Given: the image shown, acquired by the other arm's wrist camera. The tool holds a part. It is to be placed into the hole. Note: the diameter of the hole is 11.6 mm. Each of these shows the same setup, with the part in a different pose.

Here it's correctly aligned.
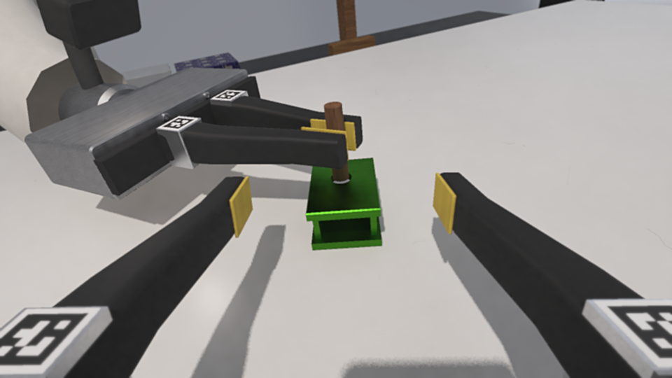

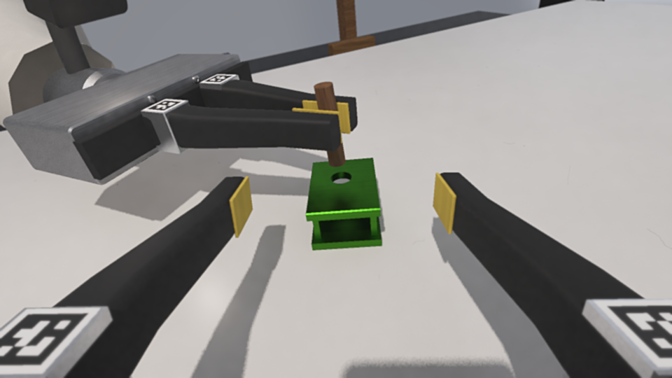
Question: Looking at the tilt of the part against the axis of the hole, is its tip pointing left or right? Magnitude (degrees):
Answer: 3° right

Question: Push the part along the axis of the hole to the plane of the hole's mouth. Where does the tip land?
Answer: (339, 180)

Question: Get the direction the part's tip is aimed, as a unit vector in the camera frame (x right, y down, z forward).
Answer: [0.16, 0.81, 0.56]

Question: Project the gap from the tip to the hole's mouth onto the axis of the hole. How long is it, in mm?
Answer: 11.1 mm

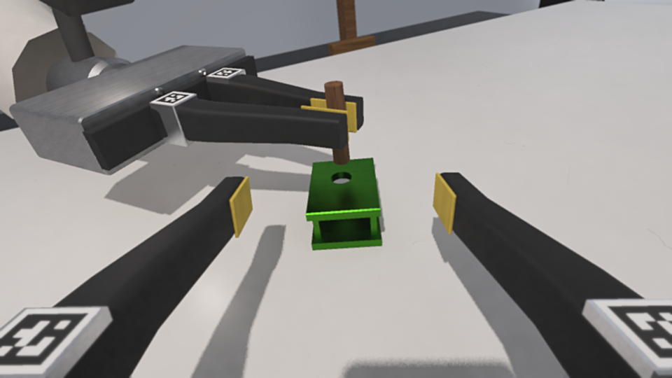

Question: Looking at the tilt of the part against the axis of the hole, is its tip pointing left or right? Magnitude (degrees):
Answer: 0°

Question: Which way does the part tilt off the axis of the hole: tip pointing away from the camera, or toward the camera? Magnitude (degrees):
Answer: 0°

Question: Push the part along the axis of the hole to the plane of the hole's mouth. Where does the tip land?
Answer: (343, 176)

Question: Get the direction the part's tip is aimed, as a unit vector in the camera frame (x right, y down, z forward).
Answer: [0.10, 0.82, 0.56]

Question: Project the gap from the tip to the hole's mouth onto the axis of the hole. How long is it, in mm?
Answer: 10.0 mm

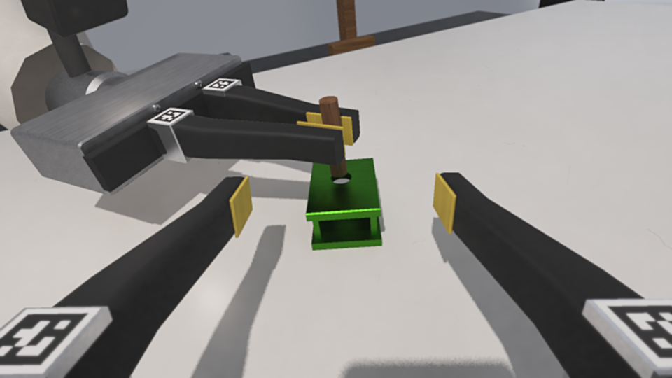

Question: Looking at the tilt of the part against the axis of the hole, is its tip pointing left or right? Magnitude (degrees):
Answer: 1° right

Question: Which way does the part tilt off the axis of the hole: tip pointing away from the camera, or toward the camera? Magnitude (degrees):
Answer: 3° away

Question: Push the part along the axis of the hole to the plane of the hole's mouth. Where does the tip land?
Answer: (339, 179)

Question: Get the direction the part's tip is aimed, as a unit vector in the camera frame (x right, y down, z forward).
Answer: [0.13, 0.79, 0.60]

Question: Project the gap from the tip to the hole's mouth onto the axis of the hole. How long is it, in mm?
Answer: 4.3 mm

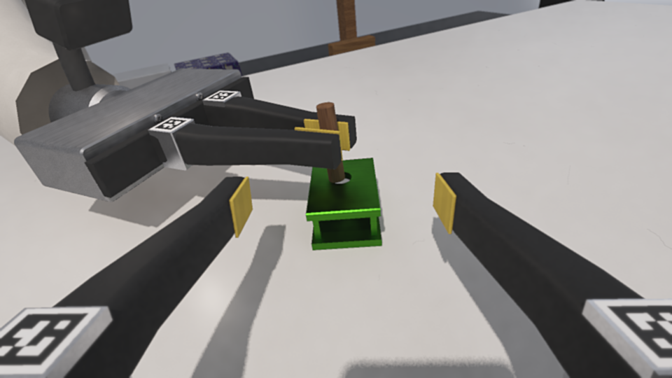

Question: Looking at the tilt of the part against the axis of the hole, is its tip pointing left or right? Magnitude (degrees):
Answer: 2° right

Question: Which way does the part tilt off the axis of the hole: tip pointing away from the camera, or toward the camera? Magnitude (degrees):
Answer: 2° toward

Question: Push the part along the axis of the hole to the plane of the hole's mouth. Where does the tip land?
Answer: (336, 178)

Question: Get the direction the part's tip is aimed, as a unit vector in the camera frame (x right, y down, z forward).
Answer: [0.14, 0.83, 0.54]

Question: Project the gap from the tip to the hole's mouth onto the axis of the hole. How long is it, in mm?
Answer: 0.3 mm

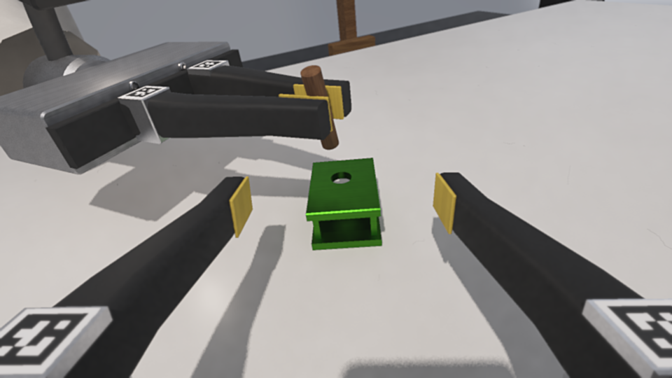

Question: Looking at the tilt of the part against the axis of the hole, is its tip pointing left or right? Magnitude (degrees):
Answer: 6° right

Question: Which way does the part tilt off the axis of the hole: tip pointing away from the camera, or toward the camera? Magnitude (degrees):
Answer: 14° away

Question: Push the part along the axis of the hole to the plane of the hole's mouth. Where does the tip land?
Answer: (335, 180)

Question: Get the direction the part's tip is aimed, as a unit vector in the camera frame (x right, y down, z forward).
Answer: [0.19, 0.64, 0.74]

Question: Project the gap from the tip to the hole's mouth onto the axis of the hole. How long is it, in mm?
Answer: 22.1 mm

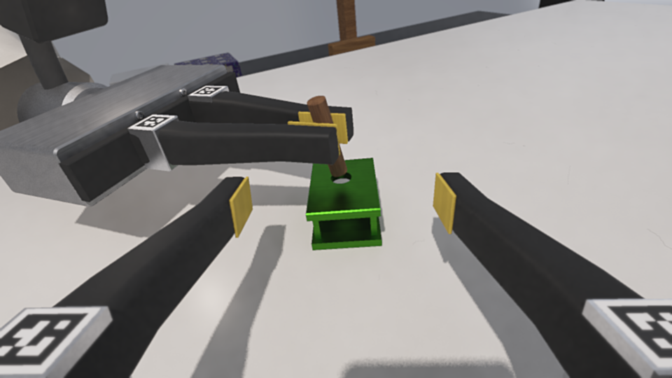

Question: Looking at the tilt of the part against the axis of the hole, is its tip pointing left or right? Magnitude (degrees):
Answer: 9° right

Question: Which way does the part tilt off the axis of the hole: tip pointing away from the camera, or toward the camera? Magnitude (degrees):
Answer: 5° away

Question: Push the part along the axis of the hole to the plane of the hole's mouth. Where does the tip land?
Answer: (340, 182)

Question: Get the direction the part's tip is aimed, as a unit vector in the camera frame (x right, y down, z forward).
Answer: [0.25, 0.74, 0.62]

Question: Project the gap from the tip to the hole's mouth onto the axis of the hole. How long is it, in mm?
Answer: 7.1 mm

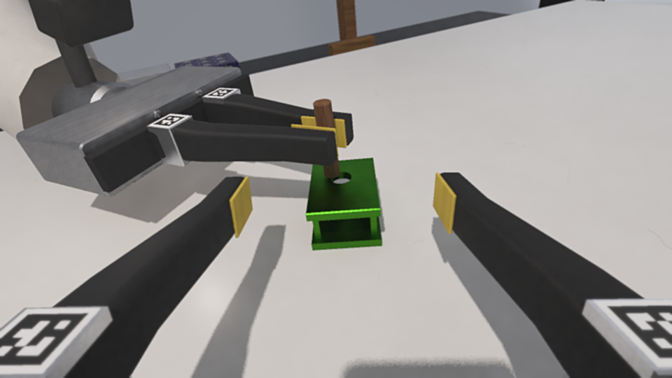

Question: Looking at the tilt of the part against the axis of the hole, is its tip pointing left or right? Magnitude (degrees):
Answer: 0°

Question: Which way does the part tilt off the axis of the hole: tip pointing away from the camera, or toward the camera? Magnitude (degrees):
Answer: 2° away

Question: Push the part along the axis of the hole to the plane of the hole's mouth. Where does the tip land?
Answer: (332, 176)

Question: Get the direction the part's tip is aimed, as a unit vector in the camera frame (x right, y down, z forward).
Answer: [0.11, 0.80, 0.60]

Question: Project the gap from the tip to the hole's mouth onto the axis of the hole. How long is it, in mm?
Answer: 1.7 mm
